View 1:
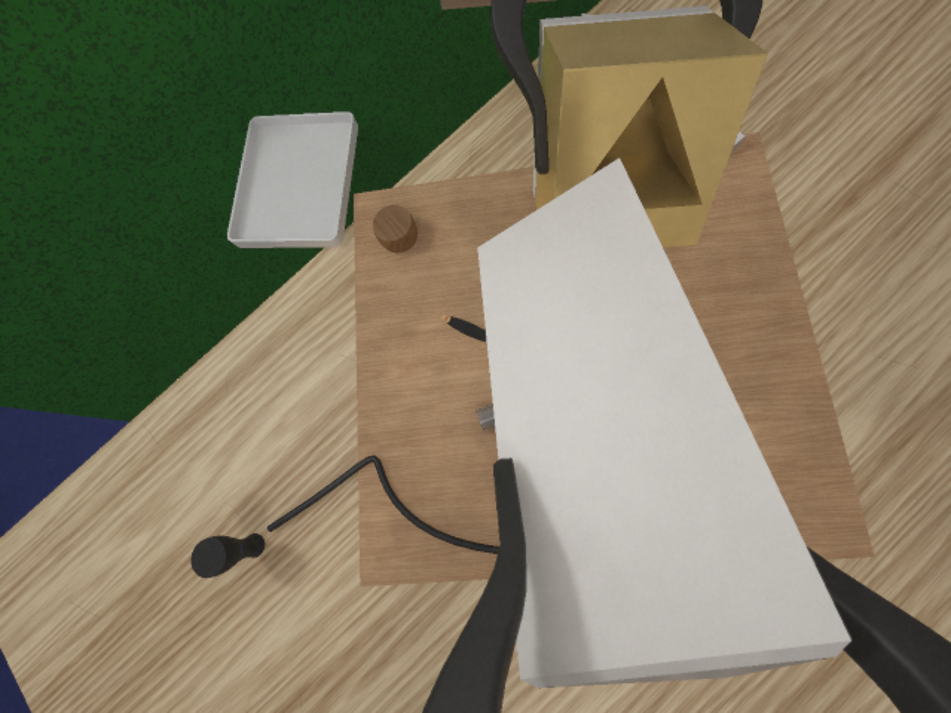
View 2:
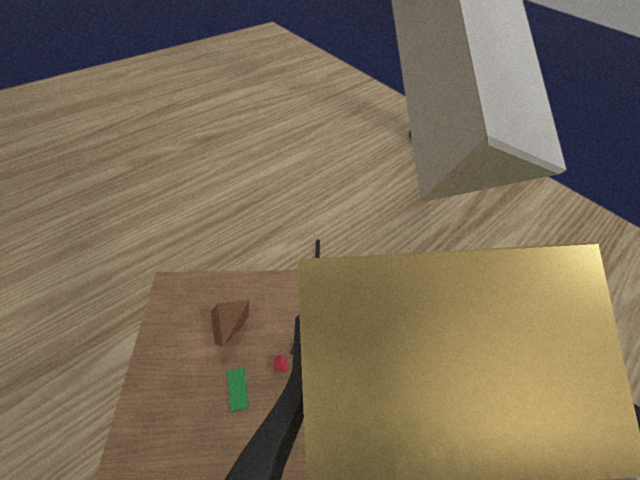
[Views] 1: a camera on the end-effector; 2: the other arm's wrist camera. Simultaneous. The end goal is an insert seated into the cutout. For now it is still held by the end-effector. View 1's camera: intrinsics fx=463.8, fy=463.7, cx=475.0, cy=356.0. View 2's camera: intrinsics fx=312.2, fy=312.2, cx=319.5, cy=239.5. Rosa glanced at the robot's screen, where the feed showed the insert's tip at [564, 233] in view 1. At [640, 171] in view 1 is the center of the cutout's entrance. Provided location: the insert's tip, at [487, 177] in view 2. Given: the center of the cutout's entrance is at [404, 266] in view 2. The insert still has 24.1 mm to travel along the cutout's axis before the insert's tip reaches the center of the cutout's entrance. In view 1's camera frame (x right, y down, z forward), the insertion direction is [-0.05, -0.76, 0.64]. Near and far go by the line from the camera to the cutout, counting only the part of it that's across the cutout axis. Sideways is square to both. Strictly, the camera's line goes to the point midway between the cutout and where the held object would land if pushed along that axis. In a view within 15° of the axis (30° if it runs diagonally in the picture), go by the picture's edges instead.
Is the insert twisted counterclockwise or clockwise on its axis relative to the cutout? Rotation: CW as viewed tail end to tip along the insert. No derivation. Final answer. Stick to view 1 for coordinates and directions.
Clockwise
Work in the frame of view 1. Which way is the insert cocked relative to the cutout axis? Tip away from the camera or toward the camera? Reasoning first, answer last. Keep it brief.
If it were straight, the insert would be seen about 37° from end-on
It's seen about 40° from end-on
Its tail end leans 40 - 37 = 3° away from the camera, so its tip points toward the camera
Answer: Toward
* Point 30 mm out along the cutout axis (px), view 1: [673, 231]
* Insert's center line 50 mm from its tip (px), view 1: [608, 386]
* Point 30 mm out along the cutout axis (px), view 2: [393, 159]
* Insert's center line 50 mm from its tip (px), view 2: [458, 31]
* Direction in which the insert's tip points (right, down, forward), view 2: [0.07, 0.97, -0.22]
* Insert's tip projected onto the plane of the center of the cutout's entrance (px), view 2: [501, 262]
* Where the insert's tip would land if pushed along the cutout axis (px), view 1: [550, 186]
